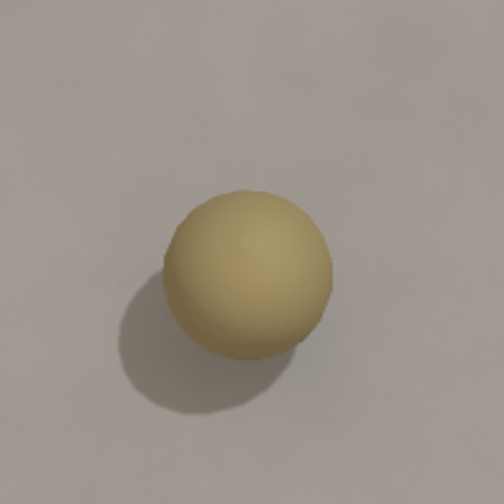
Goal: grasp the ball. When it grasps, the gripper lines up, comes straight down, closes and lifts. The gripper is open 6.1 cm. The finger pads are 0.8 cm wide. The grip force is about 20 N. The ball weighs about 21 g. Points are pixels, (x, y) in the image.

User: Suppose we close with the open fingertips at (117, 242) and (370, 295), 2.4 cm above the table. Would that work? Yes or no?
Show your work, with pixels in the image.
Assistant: Way in: clear.
The fingers overlap it by 1.7 cm from their tips.
Width at the pads: 3.9 cm
Once gripped, the pads press on it about 10° from head-on.
Weight: about 21 g
Center of mass: (247, 275), 0.0 cm horizontally from the middle of where it's gripped
The pads can hold that.
Answer: Yes
